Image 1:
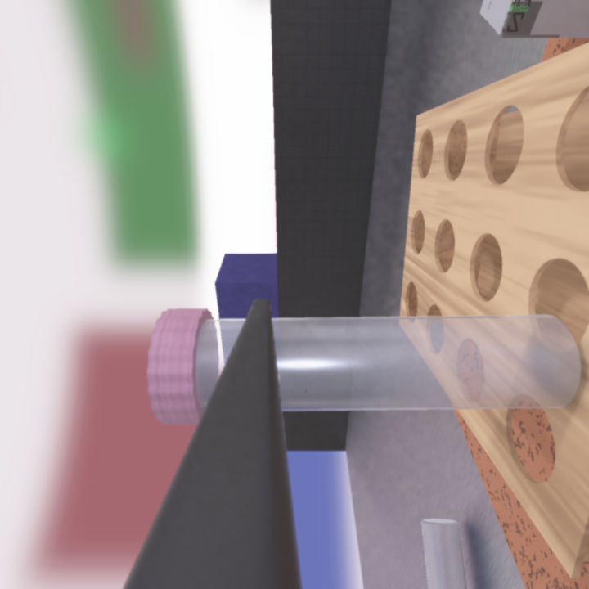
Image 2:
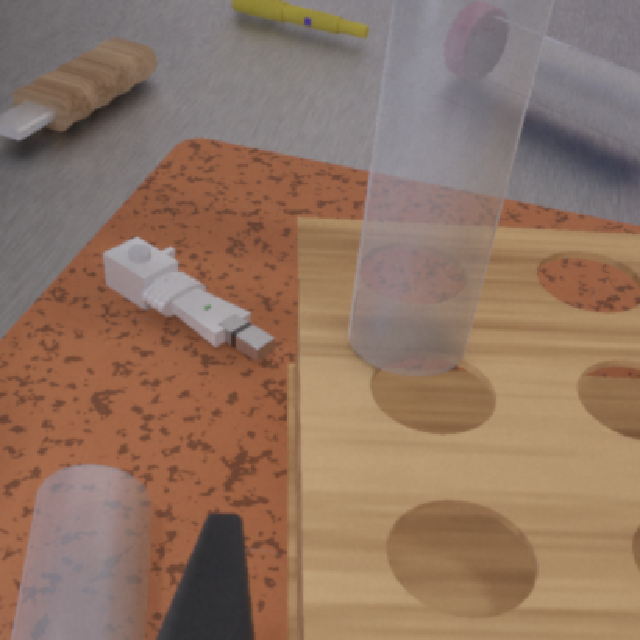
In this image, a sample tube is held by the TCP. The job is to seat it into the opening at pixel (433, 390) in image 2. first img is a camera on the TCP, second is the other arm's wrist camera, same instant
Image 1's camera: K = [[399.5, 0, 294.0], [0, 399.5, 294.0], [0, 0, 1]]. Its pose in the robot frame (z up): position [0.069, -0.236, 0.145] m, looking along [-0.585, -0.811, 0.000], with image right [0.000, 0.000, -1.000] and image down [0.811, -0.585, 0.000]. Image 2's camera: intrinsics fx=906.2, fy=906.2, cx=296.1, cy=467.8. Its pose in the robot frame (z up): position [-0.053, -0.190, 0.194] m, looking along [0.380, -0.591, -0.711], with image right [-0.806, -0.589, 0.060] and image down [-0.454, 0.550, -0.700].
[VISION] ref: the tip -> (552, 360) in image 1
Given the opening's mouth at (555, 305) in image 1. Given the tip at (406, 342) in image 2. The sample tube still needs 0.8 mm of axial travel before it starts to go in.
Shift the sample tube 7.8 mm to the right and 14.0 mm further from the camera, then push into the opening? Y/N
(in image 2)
No. That move goes the wrong way. Shift the sample tube 7.8 mm to the right and 14.0 mm nearer to the camera. Then slide it straight in.
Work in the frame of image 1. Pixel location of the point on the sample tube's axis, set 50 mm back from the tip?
(378, 362)
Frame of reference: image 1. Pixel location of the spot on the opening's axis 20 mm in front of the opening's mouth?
(486, 305)
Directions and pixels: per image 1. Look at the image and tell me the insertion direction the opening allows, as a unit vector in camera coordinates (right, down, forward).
[1.00, 0.00, 0.00]
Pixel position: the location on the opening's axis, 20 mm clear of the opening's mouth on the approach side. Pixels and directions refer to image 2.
(450, 313)
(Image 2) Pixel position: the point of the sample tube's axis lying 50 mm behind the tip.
(448, 124)
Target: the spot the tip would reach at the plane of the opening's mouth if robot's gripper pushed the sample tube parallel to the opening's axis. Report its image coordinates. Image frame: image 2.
(405, 345)
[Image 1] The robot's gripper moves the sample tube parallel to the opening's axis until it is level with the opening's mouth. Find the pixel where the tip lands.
(554, 360)
